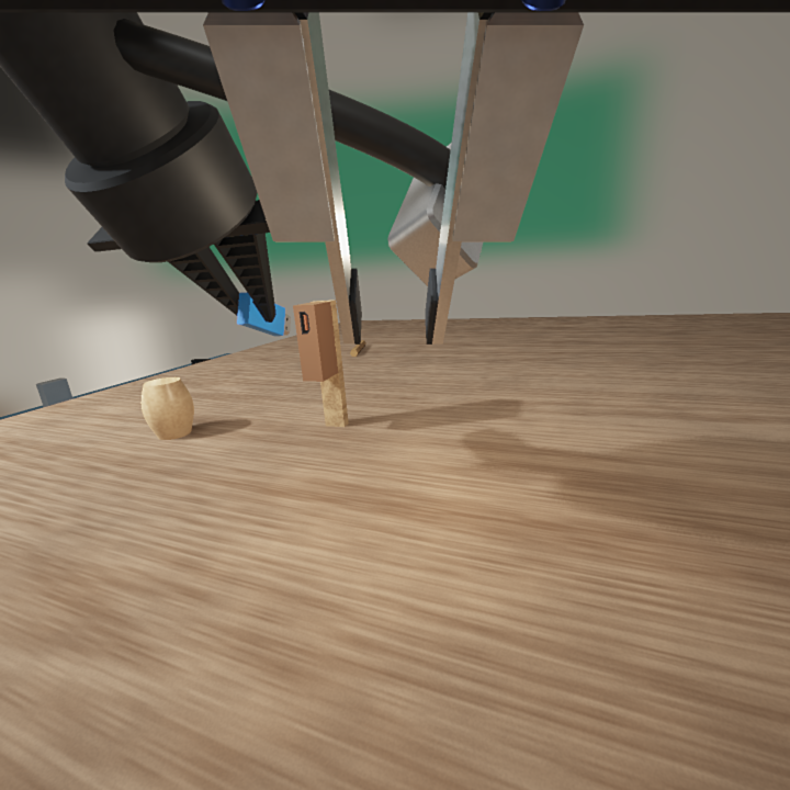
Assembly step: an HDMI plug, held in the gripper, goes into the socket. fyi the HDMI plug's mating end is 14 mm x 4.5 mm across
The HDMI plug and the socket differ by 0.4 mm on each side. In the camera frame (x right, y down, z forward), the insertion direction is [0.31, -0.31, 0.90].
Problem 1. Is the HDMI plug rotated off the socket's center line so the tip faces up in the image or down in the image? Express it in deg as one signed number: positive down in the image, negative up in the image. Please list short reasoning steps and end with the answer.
Tip at (287, 325)
30 mm back along its center line: (258, 313)
If it were straight, that would be at (261, 332)
The difference has a component of 18.6 px up in the image
At about 1.67 px/mm, that's 18.6 / 1.67 = 11.1 mm
Its rear end leans asin(11.1 / 30) = 22° that way, so its tip points down in the image
So: 22
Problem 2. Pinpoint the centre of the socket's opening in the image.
(304, 322)
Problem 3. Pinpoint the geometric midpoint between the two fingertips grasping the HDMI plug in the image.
(261, 318)
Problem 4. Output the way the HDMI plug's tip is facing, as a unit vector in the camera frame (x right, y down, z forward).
[0.36, 0.07, 0.93]
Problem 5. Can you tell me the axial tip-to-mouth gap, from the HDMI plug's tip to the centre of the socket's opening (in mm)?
23.6 mm
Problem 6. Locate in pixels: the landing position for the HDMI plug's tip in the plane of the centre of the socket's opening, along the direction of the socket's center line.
(305, 320)
